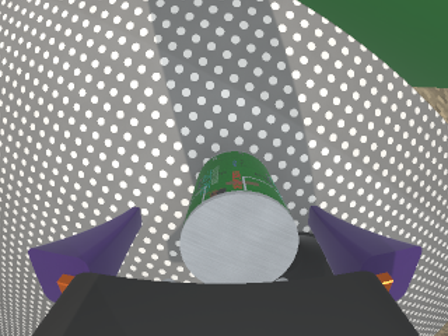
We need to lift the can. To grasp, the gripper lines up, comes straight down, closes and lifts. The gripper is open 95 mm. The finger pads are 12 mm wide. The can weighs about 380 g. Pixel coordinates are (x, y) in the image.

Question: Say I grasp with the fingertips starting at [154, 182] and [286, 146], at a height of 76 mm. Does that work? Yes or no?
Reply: No
